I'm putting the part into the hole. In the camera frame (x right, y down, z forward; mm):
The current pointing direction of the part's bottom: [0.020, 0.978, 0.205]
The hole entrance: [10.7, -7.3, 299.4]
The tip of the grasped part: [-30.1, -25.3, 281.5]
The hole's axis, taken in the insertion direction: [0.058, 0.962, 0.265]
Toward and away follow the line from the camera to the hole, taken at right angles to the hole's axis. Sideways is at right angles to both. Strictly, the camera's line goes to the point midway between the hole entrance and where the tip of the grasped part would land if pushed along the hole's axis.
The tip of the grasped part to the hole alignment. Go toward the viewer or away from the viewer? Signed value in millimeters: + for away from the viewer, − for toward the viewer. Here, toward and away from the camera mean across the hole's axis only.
10.6

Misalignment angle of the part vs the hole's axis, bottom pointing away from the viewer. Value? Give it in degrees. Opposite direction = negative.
-3

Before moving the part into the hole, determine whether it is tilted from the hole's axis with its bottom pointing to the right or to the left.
left

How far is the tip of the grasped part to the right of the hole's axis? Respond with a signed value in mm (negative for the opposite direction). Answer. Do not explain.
-39.9
